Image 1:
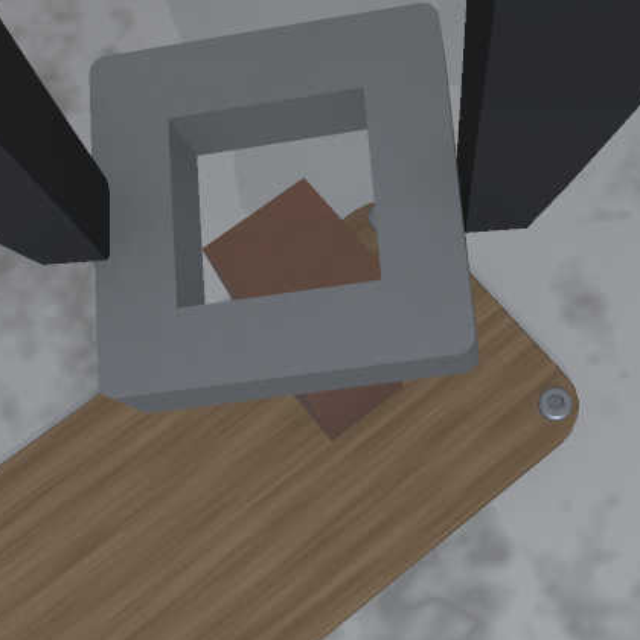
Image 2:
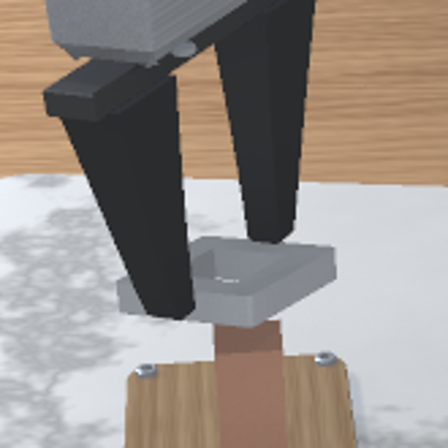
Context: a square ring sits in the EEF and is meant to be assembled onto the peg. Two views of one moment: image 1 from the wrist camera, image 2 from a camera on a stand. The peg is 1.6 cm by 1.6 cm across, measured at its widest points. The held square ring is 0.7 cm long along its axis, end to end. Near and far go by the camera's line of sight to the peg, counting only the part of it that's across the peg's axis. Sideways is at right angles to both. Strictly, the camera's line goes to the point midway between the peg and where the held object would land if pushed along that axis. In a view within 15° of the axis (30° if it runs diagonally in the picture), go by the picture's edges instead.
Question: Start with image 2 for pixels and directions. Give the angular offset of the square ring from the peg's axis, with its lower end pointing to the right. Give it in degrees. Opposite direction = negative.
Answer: 2

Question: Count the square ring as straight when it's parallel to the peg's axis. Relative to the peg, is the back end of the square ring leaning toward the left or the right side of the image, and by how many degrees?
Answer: Toward the left side, 2 degrees

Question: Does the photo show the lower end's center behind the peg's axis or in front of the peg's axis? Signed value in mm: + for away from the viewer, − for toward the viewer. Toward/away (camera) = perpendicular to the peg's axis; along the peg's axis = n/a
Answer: -0.1

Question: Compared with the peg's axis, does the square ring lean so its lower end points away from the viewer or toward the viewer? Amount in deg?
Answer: toward, 8 deg

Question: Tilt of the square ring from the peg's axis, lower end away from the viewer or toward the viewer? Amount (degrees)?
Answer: toward, 8 deg

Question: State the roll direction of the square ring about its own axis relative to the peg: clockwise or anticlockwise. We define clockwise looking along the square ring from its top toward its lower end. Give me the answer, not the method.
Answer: clockwise
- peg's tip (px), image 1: (290, 255)
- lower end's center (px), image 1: (292, 228)
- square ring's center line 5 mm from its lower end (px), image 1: (278, 207)
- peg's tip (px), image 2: (247, 336)
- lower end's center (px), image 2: (228, 295)
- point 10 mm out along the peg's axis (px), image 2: (245, 297)
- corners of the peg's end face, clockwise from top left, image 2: (213, 324), (280, 319), (283, 350), (214, 354)
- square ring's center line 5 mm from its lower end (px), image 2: (226, 274)
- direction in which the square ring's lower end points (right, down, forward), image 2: [0.11, 0.88, 0.46]
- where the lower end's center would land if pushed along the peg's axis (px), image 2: (231, 338)
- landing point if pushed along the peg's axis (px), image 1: (310, 276)

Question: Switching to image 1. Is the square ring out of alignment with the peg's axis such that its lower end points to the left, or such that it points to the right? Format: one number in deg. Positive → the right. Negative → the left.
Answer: 7

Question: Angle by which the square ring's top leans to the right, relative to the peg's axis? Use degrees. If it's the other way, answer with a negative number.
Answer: -7
